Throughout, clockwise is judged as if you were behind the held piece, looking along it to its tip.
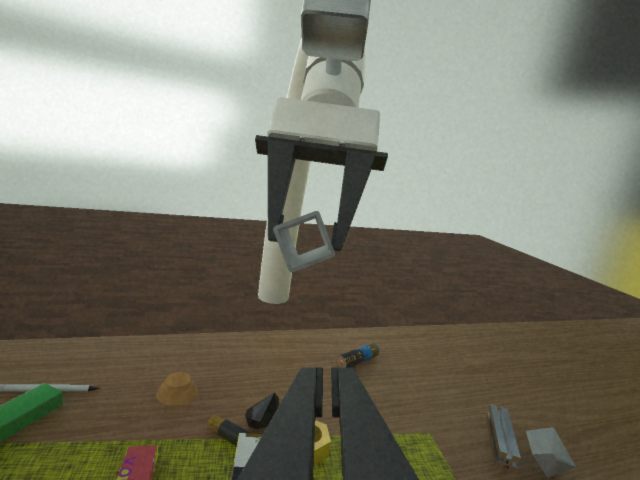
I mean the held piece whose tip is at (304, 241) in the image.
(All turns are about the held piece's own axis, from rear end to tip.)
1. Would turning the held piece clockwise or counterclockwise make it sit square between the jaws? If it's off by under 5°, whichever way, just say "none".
counterclockwise
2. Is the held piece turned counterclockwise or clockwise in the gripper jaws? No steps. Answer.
clockwise
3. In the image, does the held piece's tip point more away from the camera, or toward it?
toward
